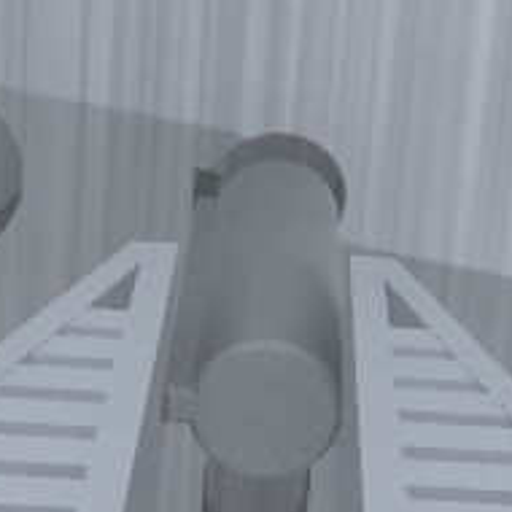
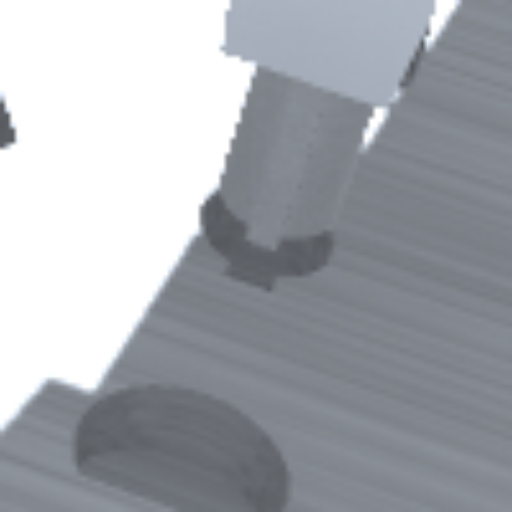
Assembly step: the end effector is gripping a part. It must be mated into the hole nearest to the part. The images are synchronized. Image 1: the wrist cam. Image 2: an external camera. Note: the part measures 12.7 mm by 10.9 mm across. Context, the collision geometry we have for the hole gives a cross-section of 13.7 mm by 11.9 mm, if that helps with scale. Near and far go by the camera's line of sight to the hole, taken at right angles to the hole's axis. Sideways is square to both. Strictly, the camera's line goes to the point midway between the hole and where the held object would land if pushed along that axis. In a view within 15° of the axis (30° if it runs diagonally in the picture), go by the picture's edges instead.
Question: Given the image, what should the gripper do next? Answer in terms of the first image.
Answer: It's lined up and straight, so slide it straight in.
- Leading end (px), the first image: (277, 213)
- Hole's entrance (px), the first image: (278, 195)
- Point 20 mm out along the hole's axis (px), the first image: (271, 306)
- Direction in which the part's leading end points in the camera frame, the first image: [-0.02, -0.26, 0.96]
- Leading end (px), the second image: (277, 200)
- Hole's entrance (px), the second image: (267, 228)
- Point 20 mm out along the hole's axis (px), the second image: (321, 63)
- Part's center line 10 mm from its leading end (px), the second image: (304, 118)
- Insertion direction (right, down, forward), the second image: [-0.10, 0.77, 0.63]
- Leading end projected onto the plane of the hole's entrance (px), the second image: (267, 228)
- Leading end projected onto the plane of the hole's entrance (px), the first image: (278, 196)
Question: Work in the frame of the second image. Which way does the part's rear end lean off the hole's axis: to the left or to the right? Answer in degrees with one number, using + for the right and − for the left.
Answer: 0
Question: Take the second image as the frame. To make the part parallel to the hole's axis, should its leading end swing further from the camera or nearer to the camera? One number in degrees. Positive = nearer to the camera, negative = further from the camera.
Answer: 0
